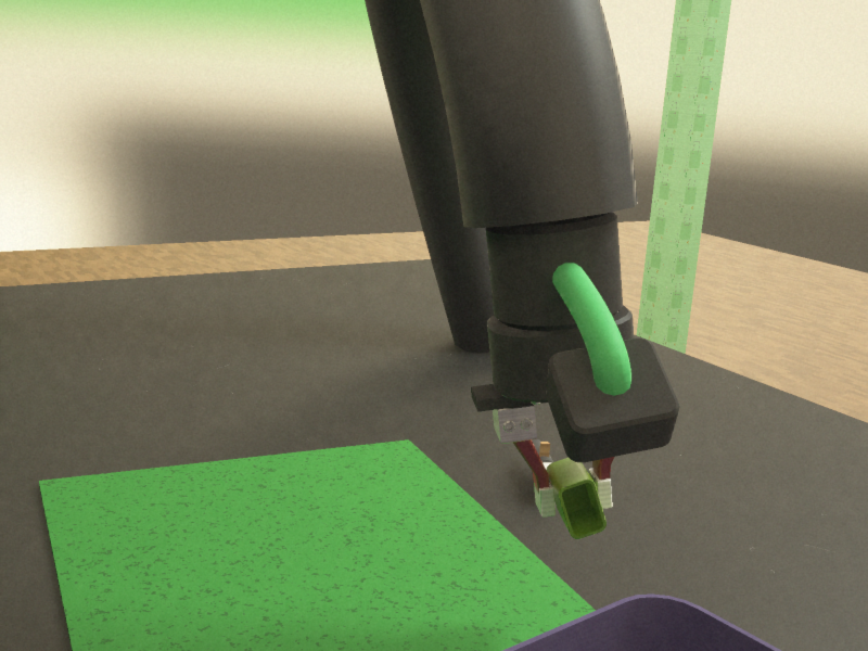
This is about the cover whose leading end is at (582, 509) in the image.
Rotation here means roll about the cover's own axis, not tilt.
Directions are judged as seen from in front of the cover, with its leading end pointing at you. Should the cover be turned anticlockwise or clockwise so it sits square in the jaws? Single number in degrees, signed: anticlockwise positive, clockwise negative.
-11
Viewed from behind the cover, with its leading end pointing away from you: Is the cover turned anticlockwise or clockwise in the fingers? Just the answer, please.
Clockwise
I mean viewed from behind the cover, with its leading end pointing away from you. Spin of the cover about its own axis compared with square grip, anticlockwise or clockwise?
Clockwise
